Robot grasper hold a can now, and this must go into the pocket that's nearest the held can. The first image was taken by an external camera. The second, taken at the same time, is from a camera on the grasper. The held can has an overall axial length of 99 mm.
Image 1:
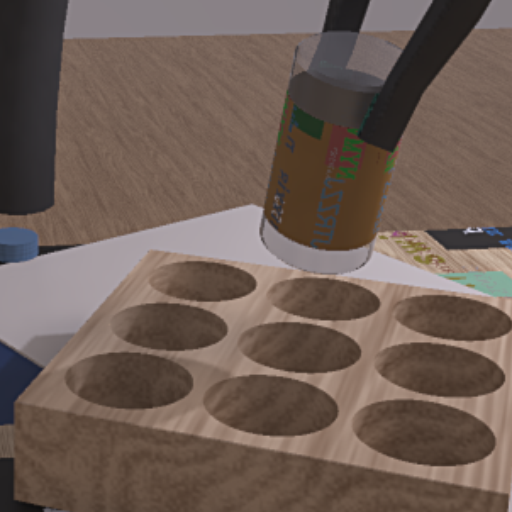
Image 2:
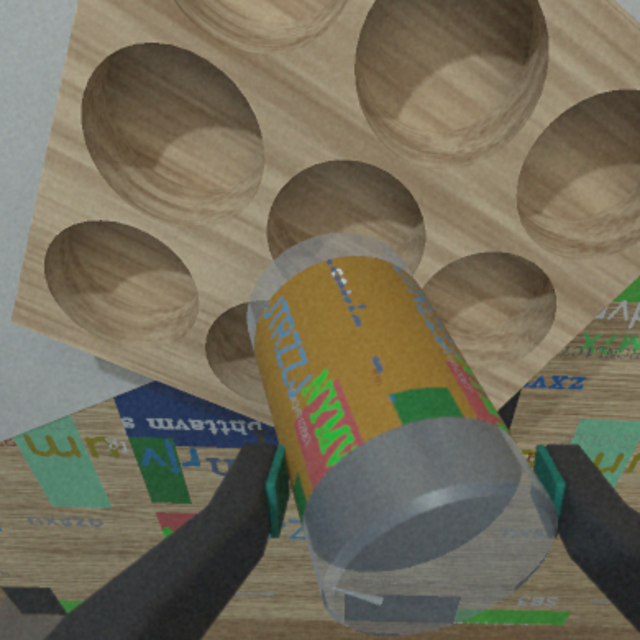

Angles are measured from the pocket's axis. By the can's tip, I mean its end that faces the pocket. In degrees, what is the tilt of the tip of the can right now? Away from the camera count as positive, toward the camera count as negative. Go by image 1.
+15°
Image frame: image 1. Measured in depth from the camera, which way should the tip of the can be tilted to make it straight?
Toward the camera
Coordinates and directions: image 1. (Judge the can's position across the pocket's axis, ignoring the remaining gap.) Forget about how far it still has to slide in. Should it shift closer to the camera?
Yes
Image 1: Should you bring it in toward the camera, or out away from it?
In toward the camera
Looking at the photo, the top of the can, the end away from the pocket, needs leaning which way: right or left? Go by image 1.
left
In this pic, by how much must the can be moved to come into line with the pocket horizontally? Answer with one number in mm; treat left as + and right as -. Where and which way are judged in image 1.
+5 mm
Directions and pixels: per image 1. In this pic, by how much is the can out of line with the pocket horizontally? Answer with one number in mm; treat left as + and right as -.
-5 mm
